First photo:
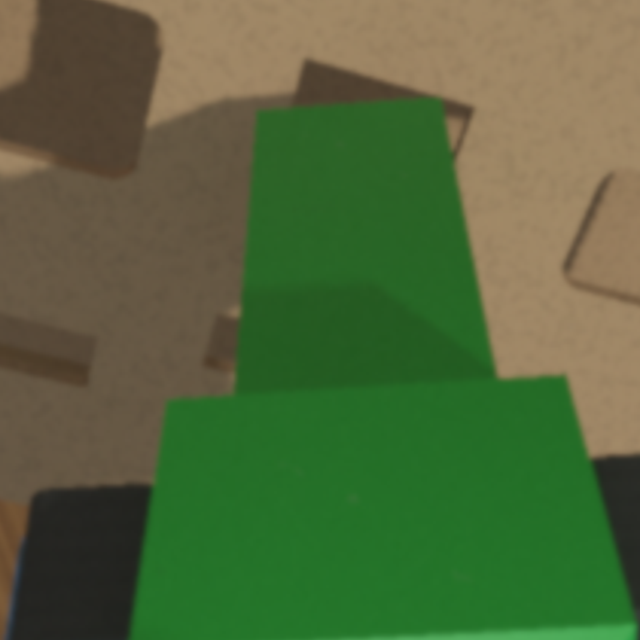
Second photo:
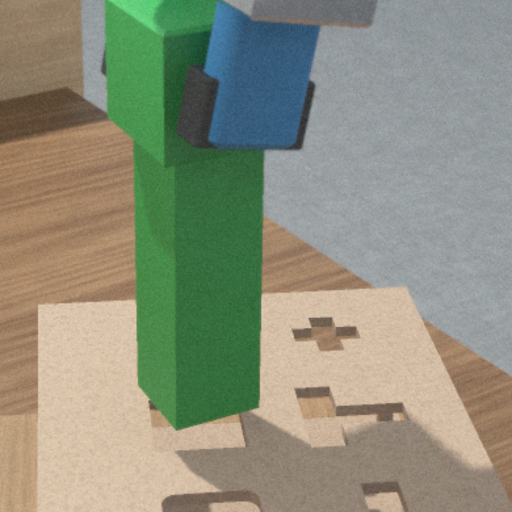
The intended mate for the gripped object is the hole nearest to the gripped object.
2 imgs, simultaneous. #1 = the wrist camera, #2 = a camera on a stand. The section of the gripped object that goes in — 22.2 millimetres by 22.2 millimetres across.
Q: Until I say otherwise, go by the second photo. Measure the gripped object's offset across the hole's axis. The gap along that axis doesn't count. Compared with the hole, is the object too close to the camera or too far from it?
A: Too close

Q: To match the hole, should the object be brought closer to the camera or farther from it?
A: Farther

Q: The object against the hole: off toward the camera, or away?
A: toward the camera

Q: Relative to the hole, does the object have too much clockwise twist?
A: No.

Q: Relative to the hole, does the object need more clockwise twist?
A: Yes.
